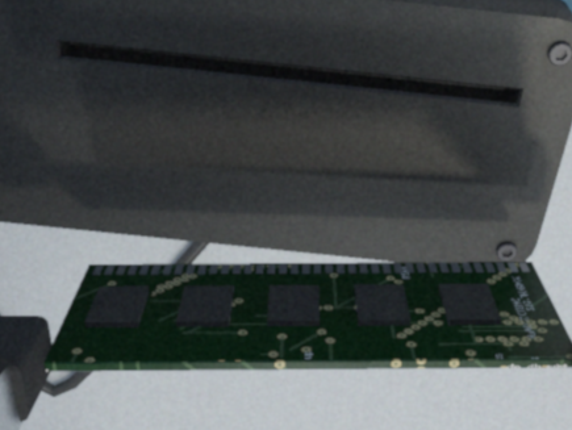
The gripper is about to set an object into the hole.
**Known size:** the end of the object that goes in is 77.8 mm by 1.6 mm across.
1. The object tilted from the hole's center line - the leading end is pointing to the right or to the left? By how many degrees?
left, 2.4°
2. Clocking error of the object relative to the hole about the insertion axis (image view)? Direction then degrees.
CCW 5.4 deg
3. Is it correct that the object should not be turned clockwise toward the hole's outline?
No
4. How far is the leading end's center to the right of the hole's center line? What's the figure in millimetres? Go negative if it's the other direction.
7.5
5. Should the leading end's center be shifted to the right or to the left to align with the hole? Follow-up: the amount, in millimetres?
left, 7.5 mm
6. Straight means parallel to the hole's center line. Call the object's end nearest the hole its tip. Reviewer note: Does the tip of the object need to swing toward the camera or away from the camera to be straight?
The tip needs to swing 7.6° toward the camera.
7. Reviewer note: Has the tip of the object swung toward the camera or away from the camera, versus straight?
The tip has swung 7.6° away from the camera.
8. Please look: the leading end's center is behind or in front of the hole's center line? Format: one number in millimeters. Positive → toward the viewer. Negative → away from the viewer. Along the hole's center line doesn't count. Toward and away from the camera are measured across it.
-28.9
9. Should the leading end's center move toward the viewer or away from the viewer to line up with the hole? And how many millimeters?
toward, 28.9 mm
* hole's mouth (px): (290, 73)
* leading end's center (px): (311, 266)
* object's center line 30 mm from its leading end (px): (313, 362)
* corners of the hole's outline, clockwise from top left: (63, 42), (516, 90), (512, 104), (64, 57)
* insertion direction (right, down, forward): [0.05, -0.58, 0.81]
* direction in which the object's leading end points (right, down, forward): [-0.01, -0.48, 0.88]
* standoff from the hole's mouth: 15.0 mm
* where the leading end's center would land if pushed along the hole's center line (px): (314, 221)
